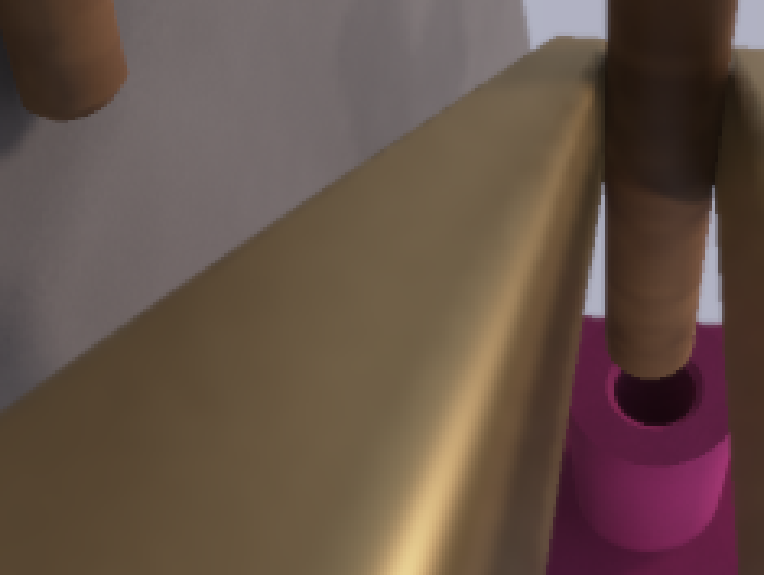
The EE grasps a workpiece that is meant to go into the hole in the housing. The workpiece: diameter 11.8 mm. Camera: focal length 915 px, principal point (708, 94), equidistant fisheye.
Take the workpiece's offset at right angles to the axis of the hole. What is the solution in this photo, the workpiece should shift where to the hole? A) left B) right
B

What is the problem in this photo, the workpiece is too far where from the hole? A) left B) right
A

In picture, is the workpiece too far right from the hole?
No
